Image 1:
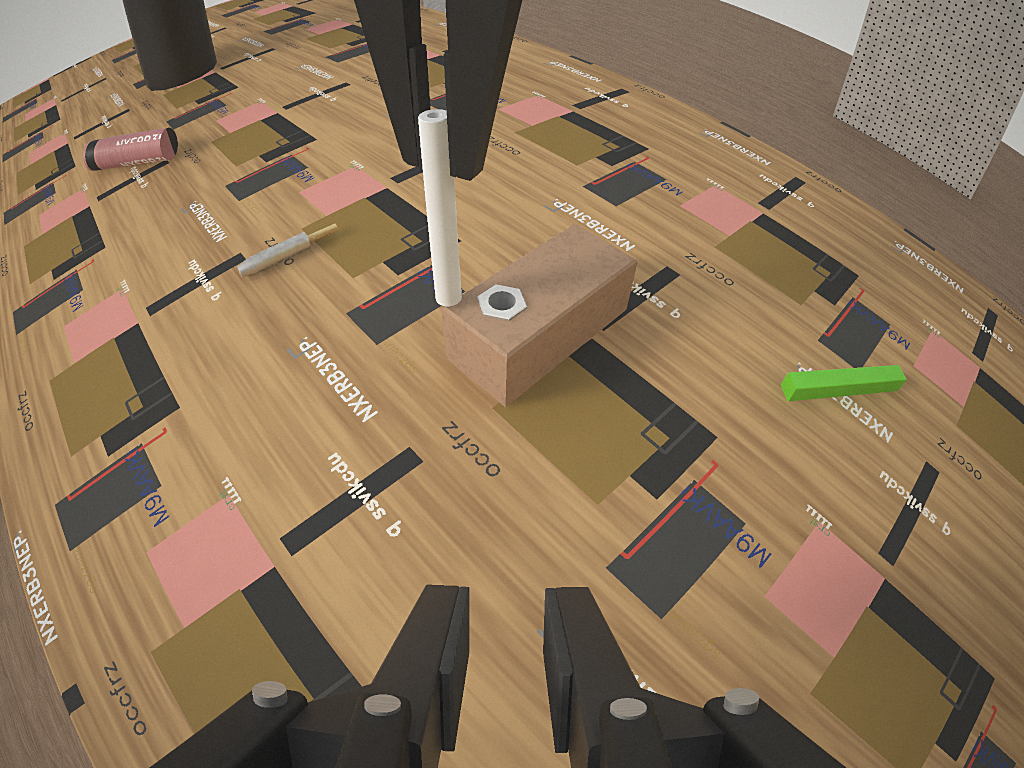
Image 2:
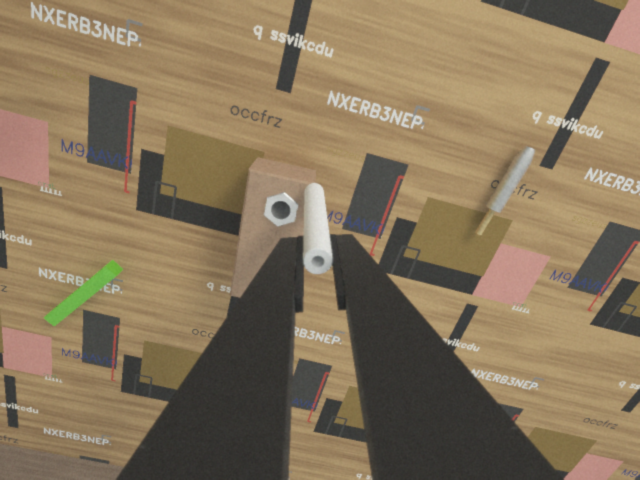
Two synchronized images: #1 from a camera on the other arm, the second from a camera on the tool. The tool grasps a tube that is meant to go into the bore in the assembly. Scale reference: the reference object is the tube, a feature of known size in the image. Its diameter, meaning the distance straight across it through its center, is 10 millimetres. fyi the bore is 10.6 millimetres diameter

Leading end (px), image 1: [448, 297]
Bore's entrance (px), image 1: [502, 300]
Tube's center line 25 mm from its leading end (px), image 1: [444, 245]
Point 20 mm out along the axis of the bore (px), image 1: [502, 260]
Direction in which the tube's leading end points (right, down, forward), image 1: [-0.01, 0.64, 0.77]
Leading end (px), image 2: [314, 192]
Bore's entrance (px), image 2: [280, 210]
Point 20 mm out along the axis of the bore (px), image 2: [276, 223]
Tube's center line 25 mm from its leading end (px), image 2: [314, 209]
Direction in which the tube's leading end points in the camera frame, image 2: [-0.01, -0.42, 0.91]
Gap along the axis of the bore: 0.3 mm
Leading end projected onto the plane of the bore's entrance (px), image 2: [314, 192]
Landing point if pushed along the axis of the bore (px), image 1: [448, 298]
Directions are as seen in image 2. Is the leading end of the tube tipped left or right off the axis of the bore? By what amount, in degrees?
2 deg left
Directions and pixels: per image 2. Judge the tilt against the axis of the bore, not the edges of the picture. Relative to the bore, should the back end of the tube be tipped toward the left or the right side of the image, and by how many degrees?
Toward the left side, 2 degrees
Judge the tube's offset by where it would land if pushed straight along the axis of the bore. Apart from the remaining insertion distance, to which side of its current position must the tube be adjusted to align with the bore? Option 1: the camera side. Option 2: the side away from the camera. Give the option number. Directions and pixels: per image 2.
2
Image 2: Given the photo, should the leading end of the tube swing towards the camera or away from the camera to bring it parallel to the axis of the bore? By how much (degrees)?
1 deg away
